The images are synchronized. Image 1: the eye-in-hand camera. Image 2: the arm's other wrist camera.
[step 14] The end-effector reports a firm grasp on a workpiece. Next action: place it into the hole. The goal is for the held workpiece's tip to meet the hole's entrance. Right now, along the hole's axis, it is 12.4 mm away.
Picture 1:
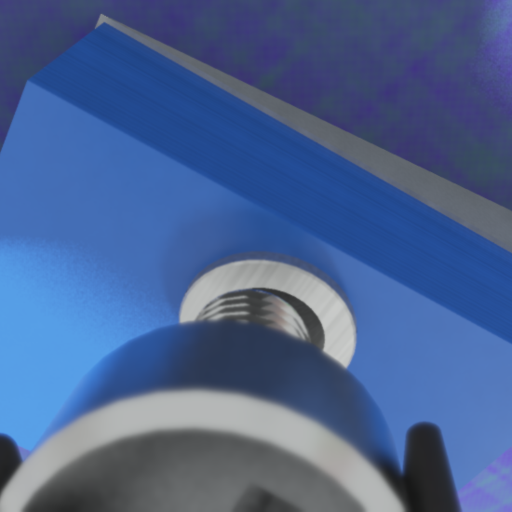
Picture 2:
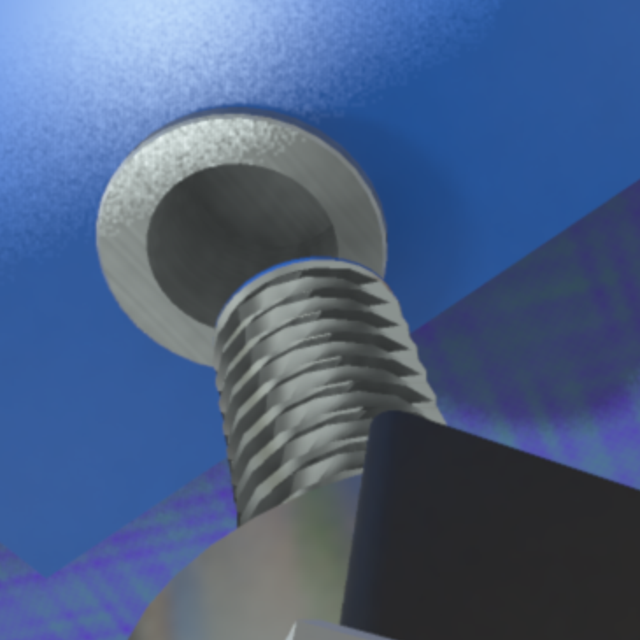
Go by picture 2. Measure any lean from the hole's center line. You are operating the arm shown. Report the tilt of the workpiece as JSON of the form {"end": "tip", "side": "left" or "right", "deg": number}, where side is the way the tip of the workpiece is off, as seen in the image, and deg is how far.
{"end": "tip", "side": "left", "deg": 18}
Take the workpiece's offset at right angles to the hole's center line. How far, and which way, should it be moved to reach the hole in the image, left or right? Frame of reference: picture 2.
8.9 mm left
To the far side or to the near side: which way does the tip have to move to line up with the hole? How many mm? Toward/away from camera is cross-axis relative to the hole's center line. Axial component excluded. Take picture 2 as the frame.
Near side, 0.4 mm
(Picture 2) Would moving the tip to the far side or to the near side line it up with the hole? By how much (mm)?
Near side, 0.4 mm
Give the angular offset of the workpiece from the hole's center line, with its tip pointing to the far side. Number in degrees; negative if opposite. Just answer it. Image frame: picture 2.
-8
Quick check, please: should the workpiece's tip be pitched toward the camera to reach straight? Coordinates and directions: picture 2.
No
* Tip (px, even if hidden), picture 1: (249, 345)
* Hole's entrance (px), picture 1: (265, 335)
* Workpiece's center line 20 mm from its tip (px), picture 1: (236, 411)
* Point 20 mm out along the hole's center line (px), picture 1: (246, 422)
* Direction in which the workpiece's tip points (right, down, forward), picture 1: [0.03, -0.18, 0.98]
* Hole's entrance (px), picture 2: (243, 252)
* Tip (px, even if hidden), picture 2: (307, 327)
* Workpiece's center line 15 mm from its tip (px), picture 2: (335, 433)
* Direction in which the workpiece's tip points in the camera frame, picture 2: [-0.32, -0.56, 0.76]
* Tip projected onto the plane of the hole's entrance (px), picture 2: (318, 274)
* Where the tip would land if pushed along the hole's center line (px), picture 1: (261, 296)
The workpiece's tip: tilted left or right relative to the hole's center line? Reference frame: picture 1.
Left
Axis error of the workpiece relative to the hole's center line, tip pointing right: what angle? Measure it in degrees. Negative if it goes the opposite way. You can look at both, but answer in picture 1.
-2
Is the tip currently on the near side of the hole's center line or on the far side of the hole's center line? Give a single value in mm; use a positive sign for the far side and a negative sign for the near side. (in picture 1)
-8.6
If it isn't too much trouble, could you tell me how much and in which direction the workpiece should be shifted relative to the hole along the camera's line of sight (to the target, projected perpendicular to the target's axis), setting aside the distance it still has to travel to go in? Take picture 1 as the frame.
8.6 mm away from the camera
